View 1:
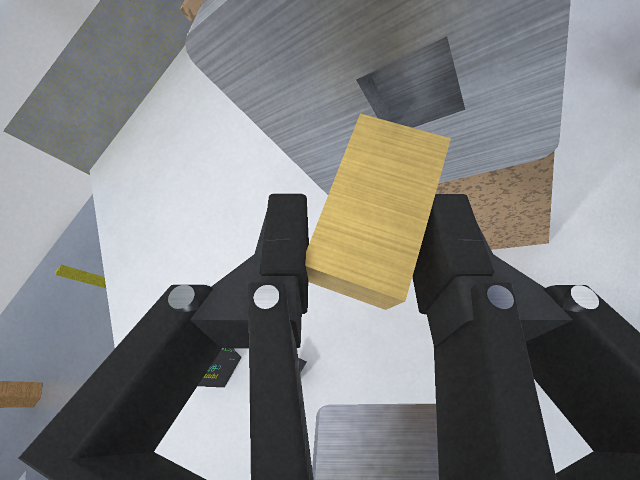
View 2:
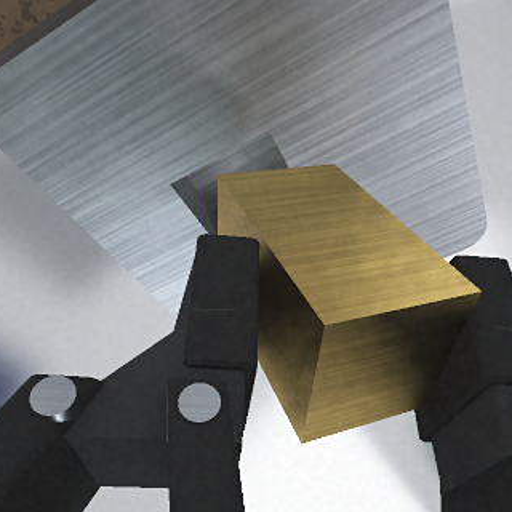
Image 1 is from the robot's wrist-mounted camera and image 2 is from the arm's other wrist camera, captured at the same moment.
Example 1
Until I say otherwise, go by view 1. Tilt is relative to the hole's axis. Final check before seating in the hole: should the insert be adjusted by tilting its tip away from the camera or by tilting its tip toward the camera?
It should be adjusted by tilting its tip 4° away from the camera.

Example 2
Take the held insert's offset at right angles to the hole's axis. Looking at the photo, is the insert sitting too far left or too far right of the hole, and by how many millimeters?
Too far left, 5 mm

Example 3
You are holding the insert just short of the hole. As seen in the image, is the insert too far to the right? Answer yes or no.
No

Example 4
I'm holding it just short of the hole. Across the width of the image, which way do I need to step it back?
To the right.

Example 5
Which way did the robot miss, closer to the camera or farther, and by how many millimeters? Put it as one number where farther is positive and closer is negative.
+5 mm

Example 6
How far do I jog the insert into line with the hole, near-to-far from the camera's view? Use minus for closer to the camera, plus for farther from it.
-5 mm

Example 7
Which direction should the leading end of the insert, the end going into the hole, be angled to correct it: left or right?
left

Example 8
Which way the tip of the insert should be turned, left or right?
It should be turned to the left.

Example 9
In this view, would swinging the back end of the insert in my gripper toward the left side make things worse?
Yes

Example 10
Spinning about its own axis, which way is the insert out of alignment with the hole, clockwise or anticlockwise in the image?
It's out clockwise.
